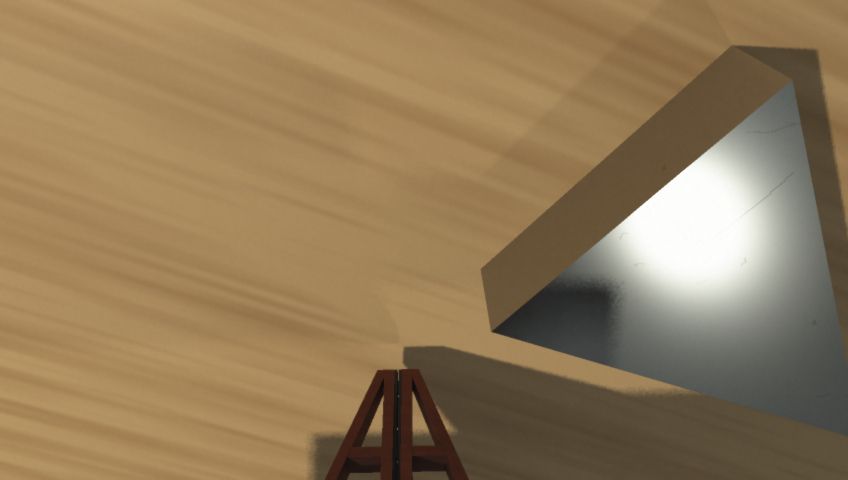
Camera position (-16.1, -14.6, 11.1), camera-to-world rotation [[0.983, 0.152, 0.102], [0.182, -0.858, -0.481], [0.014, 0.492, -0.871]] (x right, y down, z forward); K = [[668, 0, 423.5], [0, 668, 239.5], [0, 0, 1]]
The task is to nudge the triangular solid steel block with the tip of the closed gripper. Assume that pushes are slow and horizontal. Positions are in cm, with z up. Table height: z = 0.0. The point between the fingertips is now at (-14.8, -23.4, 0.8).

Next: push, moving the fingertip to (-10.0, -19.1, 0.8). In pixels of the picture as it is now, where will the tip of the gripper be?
(709, 225)

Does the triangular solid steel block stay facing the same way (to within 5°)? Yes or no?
No
